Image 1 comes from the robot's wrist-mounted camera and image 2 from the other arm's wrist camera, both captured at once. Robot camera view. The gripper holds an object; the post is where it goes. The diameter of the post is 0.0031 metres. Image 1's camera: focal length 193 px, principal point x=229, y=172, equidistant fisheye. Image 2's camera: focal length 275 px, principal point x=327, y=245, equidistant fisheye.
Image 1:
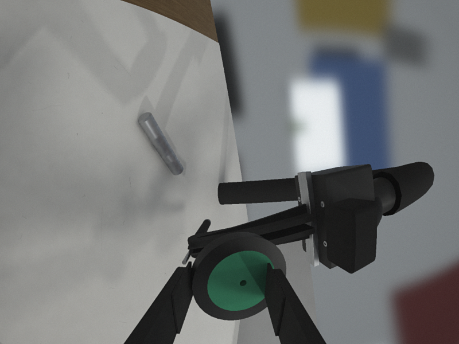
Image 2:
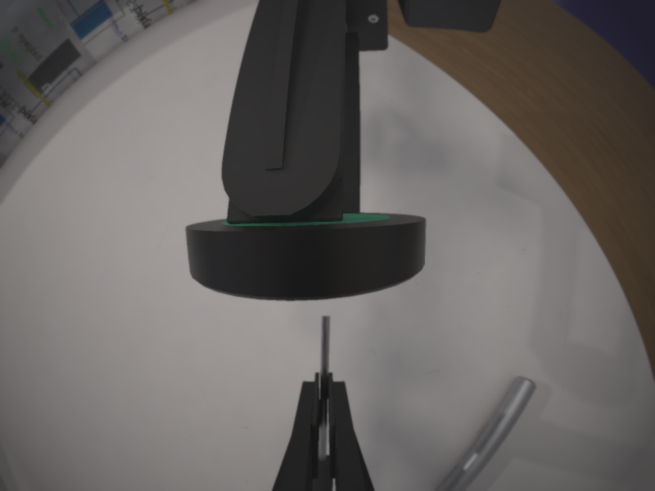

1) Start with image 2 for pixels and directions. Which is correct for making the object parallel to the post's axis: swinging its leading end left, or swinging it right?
Left
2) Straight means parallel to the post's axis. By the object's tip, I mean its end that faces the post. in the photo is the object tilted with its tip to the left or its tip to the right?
right
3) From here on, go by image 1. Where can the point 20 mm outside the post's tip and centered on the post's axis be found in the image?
x=176, y=276
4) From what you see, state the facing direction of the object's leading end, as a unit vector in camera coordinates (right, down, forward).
[-0.29, 0.04, 0.96]
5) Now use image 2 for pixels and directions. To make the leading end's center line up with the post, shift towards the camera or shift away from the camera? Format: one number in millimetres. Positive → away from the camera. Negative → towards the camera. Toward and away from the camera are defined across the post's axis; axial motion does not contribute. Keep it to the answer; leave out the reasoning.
34
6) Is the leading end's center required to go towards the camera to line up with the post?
No
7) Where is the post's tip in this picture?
x=325, y=315
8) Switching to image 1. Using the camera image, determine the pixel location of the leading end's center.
x=236, y=274
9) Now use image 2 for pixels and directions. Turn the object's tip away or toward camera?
toward
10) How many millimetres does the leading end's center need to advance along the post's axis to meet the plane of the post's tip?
16 mm
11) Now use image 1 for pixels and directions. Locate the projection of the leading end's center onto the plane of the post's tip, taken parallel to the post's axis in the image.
x=236, y=263
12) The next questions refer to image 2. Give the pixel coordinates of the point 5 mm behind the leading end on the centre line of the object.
x=306, y=240
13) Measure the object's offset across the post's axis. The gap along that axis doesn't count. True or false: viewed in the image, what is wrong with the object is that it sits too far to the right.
False
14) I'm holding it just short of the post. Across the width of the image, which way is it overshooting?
To the left.
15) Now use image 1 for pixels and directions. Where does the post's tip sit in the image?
x=184, y=262
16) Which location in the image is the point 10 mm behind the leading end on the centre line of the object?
x=243, y=283
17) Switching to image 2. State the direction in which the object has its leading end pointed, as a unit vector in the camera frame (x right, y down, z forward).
[0.02, 0.99, 0.16]
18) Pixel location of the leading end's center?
x=307, y=261
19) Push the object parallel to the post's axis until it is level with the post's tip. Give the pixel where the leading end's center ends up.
x=305, y=331
